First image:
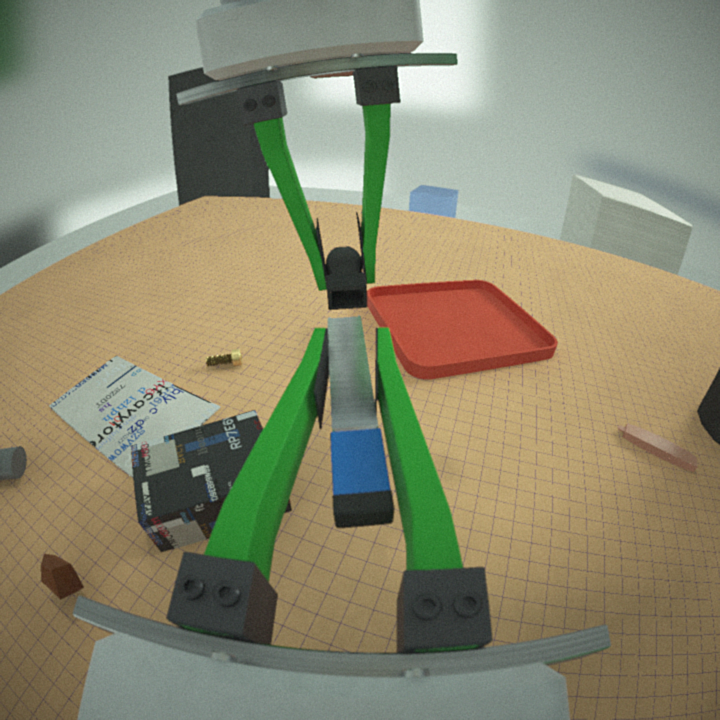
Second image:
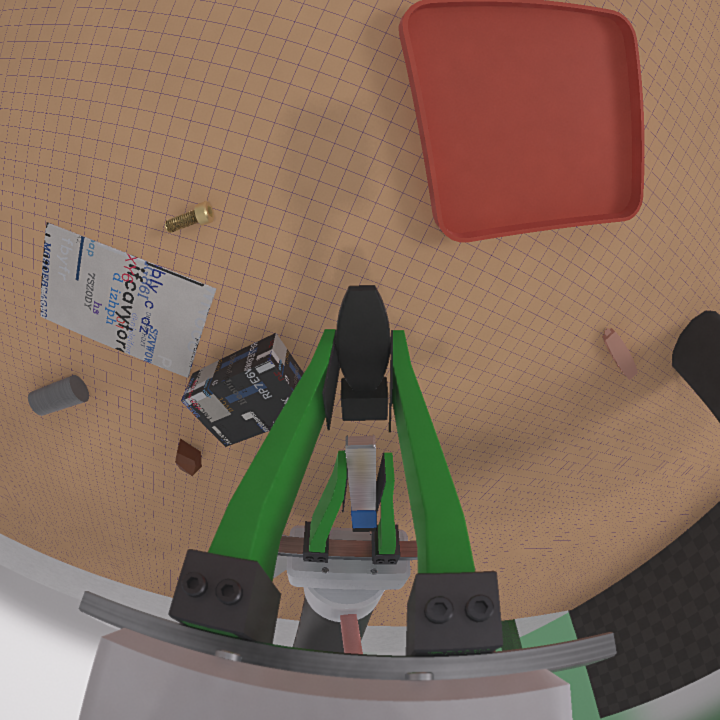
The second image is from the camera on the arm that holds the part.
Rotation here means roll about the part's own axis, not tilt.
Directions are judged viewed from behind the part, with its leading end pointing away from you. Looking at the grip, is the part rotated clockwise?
no
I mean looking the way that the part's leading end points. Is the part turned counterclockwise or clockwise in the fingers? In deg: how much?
5° counterclockwise
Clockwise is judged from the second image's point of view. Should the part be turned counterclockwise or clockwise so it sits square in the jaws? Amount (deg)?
5° clockwise
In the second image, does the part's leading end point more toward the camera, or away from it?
away
